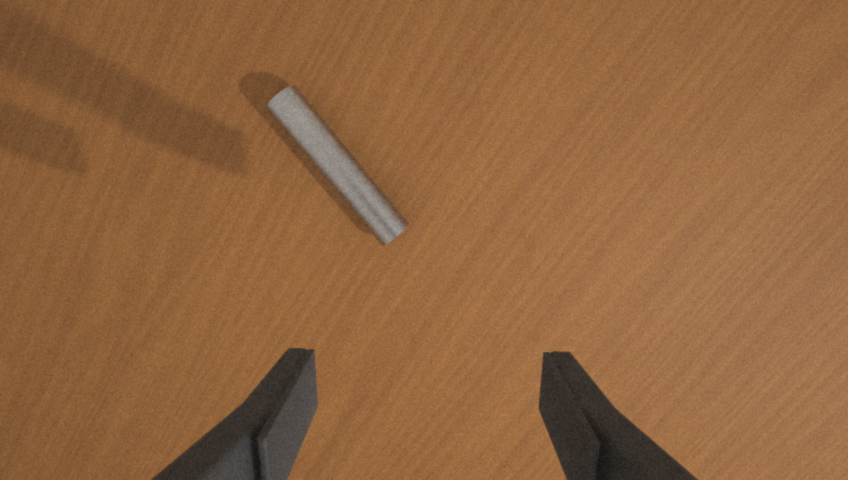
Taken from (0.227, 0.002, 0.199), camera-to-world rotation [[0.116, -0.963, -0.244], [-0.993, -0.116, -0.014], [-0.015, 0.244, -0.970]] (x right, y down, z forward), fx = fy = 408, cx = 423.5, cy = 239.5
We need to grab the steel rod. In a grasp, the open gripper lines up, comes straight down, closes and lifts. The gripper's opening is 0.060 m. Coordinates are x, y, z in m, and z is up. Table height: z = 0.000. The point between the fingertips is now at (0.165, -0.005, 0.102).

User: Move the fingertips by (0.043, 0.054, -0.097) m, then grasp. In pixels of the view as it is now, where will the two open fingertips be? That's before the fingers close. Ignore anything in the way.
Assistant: (263, 166) and (389, 167)

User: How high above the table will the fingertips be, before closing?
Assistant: 0.005 m

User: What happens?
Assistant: It's held firmly, and lifts cleanly.

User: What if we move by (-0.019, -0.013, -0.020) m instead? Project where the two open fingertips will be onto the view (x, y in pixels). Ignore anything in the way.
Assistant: (370, 399) and (553, 401)

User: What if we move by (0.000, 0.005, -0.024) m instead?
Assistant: (322, 333) and (506, 335)

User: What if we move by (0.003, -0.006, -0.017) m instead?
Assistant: (352, 338) and (548, 340)
